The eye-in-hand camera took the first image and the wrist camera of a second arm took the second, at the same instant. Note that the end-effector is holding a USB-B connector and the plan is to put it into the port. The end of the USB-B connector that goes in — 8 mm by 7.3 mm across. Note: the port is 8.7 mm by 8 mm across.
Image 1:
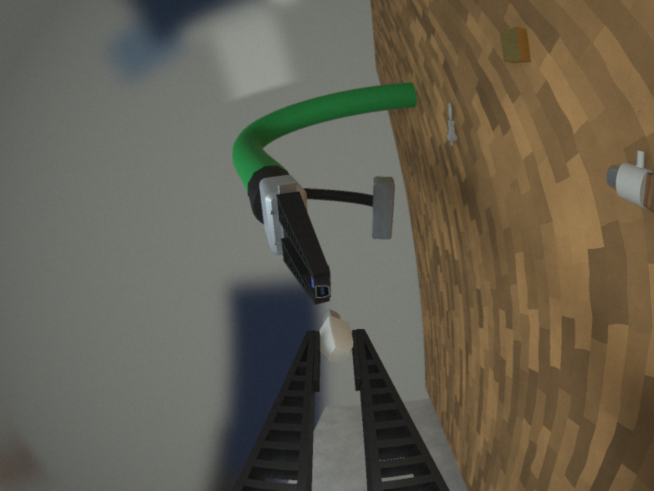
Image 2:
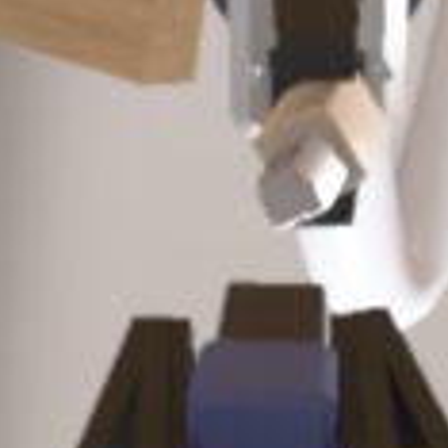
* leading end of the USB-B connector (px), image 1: (331, 316)
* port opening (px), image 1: (322, 291)
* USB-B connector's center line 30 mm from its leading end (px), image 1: (337, 347)
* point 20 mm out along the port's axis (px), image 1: (325, 310)
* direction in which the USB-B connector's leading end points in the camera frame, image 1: [-0.07, -0.26, 0.96]
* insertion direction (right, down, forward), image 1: [-0.09, -0.43, 0.90]
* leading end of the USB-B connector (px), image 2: (287, 197)
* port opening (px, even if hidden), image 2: (276, 322)
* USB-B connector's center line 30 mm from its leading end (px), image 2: (334, 114)
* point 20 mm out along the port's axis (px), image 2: (286, 239)
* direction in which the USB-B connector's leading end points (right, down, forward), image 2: [-0.28, 0.23, -0.93]
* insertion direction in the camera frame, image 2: [-0.09, 0.25, -0.96]
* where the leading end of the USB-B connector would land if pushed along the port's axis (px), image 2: (275, 297)
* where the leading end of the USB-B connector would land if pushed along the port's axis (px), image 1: (327, 291)

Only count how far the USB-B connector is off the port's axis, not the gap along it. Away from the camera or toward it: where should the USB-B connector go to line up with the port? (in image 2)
Away from it

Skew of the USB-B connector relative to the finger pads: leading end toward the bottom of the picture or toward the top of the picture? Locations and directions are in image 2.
down

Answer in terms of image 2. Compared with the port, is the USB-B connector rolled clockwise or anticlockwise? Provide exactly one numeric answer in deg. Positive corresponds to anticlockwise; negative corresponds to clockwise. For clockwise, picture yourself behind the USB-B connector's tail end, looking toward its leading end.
-31

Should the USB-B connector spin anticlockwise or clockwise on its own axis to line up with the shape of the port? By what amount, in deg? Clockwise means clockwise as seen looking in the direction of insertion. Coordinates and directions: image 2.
anticlockwise, 31°

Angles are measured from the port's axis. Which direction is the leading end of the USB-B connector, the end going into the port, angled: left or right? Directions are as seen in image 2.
left

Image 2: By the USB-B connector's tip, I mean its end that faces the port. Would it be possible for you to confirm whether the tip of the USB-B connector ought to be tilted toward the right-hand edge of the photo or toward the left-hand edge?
It ought to be tilted toward the right-hand edge.
